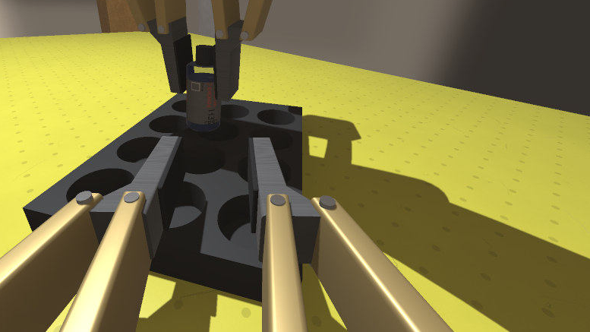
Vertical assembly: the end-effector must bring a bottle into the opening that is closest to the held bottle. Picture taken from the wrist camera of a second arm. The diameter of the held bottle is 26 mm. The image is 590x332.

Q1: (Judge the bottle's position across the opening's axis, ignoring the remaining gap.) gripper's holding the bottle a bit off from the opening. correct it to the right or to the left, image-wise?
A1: to the right
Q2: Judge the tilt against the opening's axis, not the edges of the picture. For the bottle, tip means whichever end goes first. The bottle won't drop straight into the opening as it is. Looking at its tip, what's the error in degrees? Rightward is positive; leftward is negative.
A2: -1.9°
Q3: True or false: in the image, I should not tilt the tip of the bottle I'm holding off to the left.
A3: True
